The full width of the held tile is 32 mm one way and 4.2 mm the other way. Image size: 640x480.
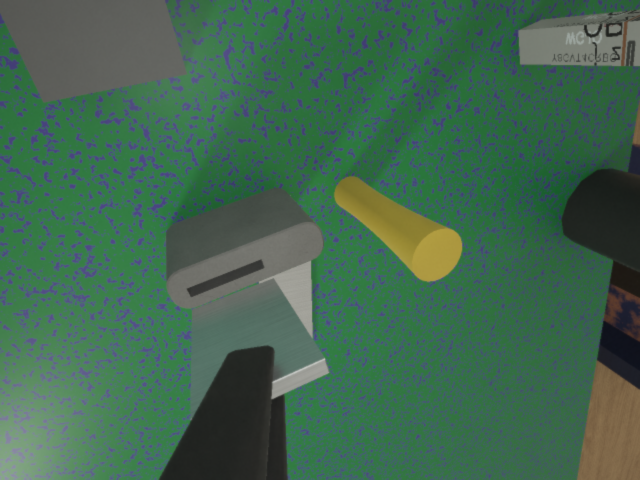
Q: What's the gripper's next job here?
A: Tilt the held tile's tail end 12.3° away from the viewer, pivoting on its tip. Move the held tile 1.1 mm to the left and 0.9 mm away from the viewer. Then slide it straight in.
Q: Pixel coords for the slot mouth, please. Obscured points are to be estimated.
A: [226, 278]
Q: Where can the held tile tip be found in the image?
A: [235, 298]
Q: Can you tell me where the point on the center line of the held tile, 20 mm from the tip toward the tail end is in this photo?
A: [241, 319]
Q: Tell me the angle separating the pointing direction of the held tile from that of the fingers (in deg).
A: 24.3
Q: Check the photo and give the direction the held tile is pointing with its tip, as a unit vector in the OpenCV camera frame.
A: [-0.30, -0.21, 0.93]
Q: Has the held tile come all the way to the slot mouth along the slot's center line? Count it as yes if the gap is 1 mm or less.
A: no
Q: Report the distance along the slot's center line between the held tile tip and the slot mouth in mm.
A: 17.8 mm
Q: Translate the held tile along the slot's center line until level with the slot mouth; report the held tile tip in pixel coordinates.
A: [228, 275]
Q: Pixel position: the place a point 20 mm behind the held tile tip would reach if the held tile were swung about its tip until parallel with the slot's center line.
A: [245, 329]
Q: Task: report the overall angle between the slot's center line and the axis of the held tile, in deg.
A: 12.3
